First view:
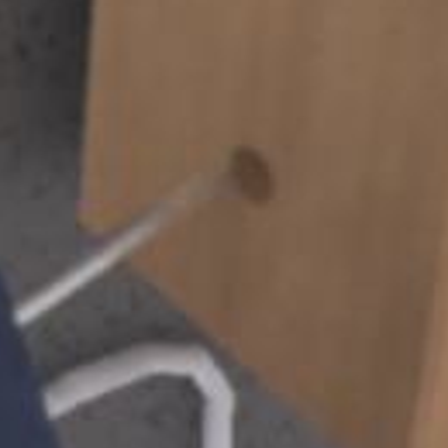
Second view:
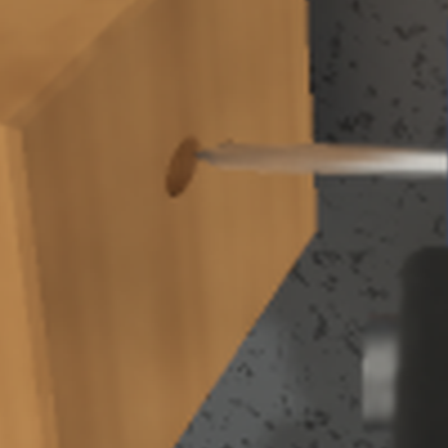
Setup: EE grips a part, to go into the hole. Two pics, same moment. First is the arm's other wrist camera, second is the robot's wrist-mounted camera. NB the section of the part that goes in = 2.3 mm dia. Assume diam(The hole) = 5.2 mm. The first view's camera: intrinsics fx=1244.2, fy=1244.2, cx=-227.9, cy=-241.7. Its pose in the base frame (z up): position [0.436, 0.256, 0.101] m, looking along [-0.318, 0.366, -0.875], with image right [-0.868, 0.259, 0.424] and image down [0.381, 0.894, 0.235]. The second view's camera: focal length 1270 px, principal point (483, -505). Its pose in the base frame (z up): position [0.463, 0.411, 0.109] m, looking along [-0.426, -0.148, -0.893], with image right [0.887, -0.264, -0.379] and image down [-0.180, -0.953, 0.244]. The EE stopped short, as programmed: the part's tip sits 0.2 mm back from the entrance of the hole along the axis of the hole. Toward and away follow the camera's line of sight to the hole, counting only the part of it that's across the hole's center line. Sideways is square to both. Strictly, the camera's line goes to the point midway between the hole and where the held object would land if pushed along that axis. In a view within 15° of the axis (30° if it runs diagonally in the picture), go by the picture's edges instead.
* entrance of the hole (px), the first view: (251, 175)
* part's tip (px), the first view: (235, 163)
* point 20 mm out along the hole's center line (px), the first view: (73, 234)
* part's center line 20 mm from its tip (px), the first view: (63, 279)
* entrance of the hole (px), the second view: (183, 166)
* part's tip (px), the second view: (196, 155)
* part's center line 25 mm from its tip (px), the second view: (425, 161)
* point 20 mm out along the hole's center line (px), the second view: (376, 232)
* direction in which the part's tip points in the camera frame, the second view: [-0.88, 0.20, 0.43]
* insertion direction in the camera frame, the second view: [-0.93, -0.10, 0.37]
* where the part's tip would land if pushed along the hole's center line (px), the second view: (194, 154)
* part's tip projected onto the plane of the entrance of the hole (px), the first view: (236, 162)

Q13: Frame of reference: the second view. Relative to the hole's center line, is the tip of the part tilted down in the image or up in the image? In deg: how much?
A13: down, 11 degrees

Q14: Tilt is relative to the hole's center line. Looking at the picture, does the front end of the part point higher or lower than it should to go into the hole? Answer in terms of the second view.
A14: lower

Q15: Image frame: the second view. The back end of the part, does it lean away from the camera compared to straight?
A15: No

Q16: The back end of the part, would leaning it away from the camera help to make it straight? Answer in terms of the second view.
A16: Yes

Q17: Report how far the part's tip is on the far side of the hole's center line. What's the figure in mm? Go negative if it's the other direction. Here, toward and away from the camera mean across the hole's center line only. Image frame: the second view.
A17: 1.4

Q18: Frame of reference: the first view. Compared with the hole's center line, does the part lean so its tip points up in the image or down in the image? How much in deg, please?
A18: up, 13 degrees

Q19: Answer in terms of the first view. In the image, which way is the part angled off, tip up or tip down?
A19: Tip up
